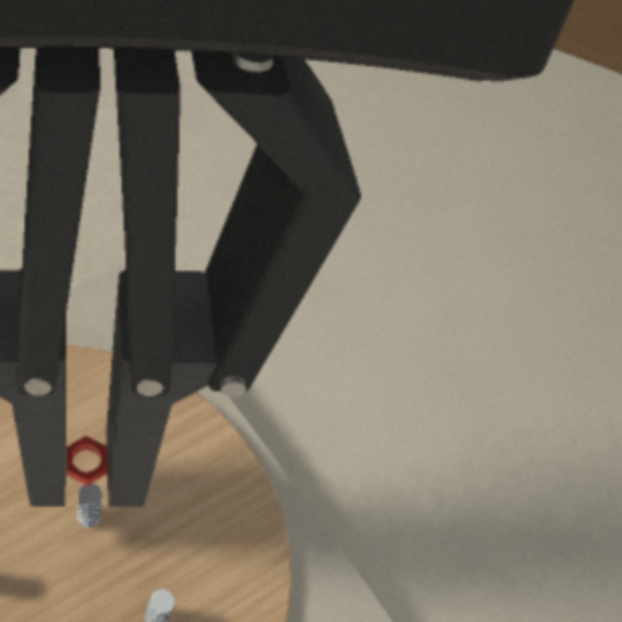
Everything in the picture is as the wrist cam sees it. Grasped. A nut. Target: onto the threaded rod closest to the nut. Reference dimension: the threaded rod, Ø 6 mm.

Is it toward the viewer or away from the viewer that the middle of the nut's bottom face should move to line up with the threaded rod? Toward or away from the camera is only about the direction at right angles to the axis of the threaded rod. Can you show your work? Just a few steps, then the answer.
Lower end at (86, 463), threaded rod at (90, 493)
Gap along the axis ≈ 6.4 mm
Pushed straight on, it lands at (86, 474)
Its miss has a component of 19.0 px away from the viewer
Scale that way ≈ 3.79 px/mm
Offset = 19.0 / 3.79 = 5.0 mm
=> toward

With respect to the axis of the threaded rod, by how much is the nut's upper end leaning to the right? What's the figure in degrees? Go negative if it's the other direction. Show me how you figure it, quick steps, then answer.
Lower end at (86, 463)
10 mm back along its center line: (86, 451)
If it were straight, that would be at (87, 446)
The difference has a component of 0.9 px to the left
At about 4.39 px/mm, that's 0.9 / 4.39 = 0.2 mm
Its upper end leans asin(0.2 / 10) = 1° that way, so its lower end points to the right
=> -1
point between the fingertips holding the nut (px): (86, 465)
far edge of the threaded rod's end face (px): (91, 482)
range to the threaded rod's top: 21.5 cm
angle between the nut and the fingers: 13°
